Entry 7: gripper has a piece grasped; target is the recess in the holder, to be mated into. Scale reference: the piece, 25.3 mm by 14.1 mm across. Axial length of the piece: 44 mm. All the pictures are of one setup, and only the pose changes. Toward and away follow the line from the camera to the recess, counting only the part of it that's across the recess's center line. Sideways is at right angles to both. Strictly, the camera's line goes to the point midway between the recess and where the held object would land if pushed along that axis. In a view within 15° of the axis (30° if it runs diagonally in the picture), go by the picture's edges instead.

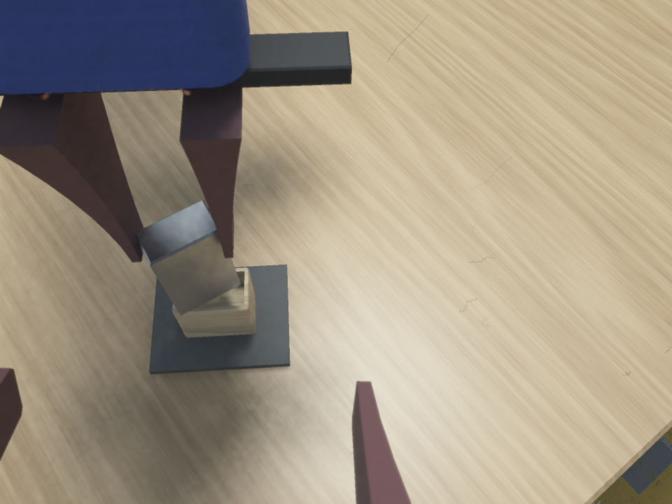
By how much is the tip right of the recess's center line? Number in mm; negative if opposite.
-2.1
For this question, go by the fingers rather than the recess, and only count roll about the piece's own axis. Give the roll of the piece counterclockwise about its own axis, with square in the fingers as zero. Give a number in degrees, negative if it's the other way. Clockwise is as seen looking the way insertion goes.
27
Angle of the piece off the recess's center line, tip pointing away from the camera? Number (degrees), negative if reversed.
2
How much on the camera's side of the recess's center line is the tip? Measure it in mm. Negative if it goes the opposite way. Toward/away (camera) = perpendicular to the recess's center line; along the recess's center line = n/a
1.8
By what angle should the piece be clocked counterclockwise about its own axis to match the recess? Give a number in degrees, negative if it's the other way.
-27
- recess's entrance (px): [211, 289]
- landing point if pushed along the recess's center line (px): [207, 295]

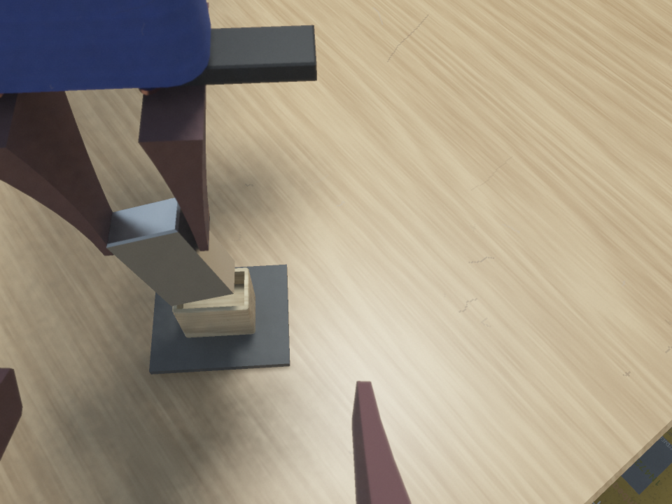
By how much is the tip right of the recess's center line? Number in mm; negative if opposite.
-1.7
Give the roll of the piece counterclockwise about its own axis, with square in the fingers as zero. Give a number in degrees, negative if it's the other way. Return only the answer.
-1
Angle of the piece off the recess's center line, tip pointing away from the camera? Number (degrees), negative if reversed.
-9
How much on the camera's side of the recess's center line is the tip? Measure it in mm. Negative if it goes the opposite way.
4.4
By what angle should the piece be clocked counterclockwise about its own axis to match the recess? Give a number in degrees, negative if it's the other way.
0
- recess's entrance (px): [211, 289]
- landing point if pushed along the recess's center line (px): [210, 300]

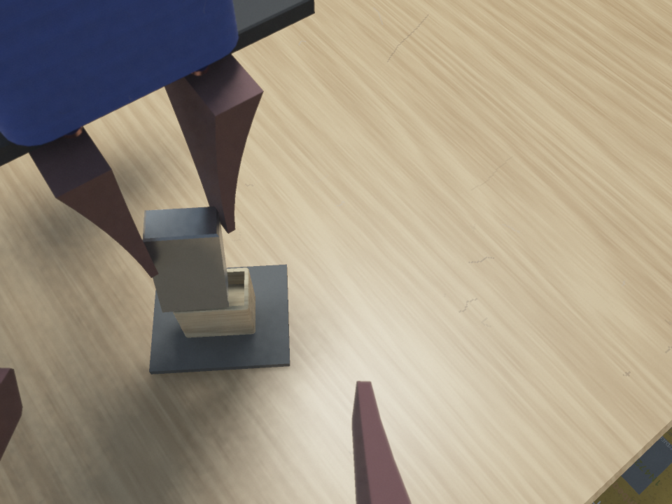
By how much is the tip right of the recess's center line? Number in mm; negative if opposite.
-6.3
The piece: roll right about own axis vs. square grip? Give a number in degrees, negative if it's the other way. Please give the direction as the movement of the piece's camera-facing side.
-28
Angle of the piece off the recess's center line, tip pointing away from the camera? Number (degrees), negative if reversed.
-7
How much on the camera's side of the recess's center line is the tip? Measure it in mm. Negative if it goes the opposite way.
1.1
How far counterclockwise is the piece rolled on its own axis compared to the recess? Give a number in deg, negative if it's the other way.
4
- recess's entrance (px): [211, 289]
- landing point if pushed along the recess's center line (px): [196, 298]

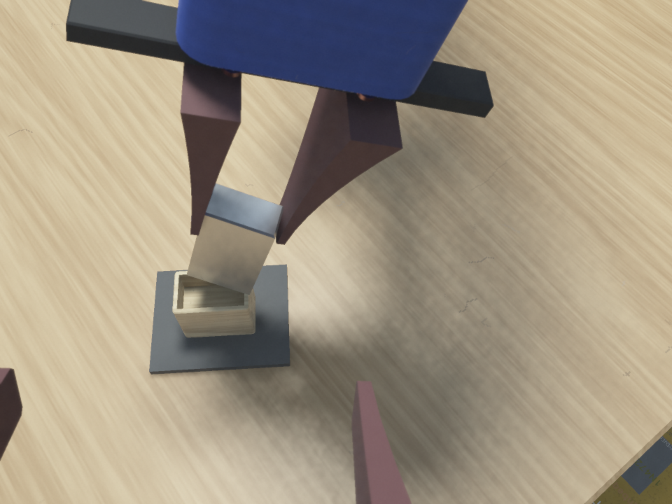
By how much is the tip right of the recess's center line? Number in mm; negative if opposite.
6.8
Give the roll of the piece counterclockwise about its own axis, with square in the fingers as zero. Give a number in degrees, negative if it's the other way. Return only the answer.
-15
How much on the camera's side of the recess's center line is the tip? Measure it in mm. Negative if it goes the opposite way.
-2.6
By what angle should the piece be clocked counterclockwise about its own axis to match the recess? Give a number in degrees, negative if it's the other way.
15
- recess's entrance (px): [211, 289]
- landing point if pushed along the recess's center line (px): [225, 278]

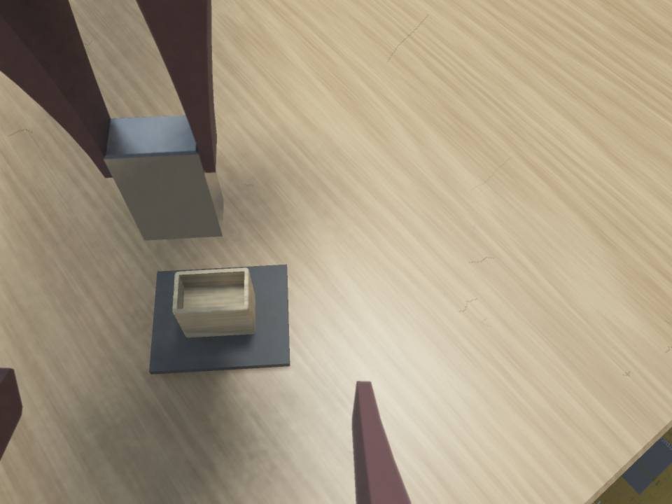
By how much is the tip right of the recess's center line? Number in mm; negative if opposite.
0.0
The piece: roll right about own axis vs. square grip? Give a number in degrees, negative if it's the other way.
0
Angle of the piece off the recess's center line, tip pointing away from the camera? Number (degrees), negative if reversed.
0
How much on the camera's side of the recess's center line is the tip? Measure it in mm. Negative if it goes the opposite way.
0.0
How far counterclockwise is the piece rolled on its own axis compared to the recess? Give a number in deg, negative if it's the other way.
0
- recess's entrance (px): [211, 289]
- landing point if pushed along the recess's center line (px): [211, 289]

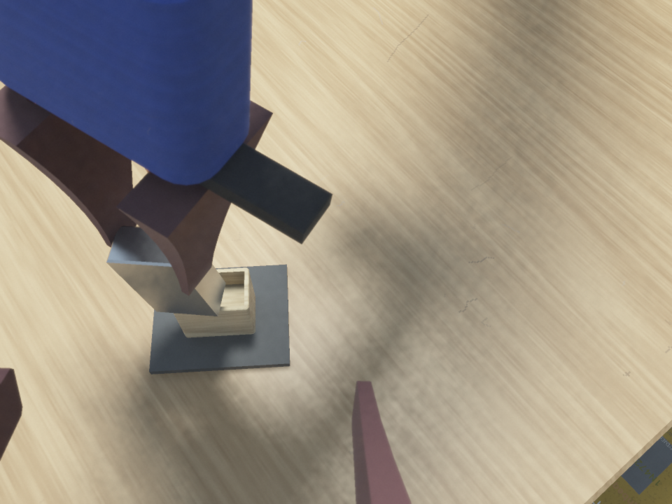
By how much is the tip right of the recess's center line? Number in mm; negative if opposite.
-8.1
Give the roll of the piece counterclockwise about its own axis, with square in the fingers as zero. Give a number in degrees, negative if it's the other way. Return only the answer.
23
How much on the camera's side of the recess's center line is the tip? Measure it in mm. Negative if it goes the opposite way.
2.2
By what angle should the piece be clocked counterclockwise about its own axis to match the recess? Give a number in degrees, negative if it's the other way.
12
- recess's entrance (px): [211, 289]
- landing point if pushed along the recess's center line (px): [193, 302]

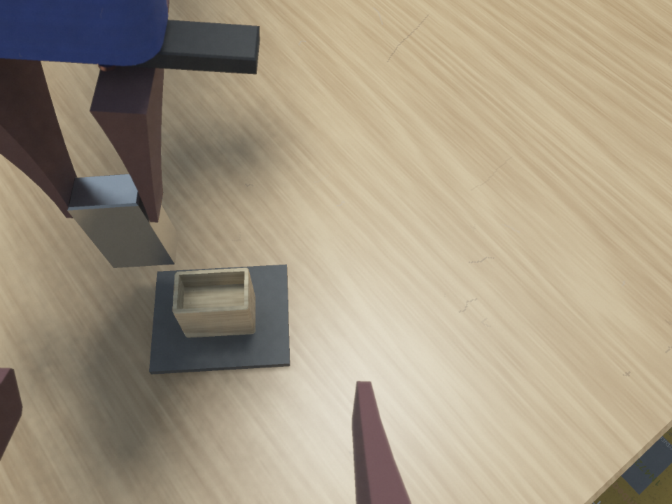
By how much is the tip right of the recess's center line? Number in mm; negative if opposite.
-17.0
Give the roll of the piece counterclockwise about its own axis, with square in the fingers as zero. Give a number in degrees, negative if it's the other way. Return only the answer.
2
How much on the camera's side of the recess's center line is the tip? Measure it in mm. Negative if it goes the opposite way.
-27.5
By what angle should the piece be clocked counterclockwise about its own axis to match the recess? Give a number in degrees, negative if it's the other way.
2
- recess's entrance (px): [211, 289]
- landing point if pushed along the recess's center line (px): [147, 253]

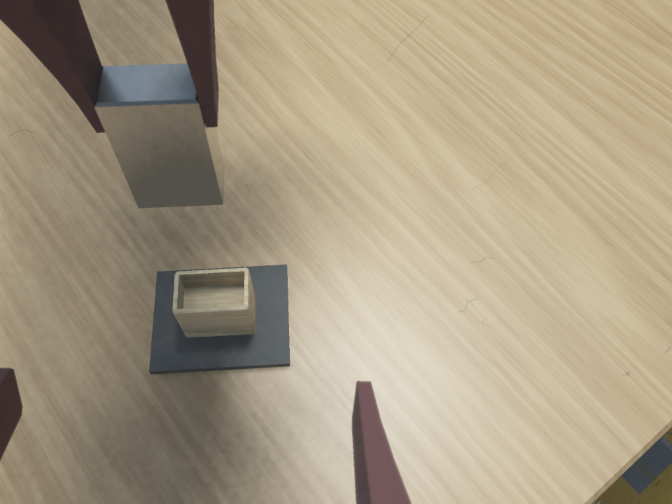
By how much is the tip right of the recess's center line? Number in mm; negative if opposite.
2.8
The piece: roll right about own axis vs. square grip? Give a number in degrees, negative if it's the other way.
0
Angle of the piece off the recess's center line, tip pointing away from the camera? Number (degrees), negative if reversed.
-1
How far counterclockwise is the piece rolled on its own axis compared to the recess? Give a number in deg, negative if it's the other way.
0
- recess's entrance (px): [211, 289]
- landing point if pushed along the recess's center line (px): [218, 289]
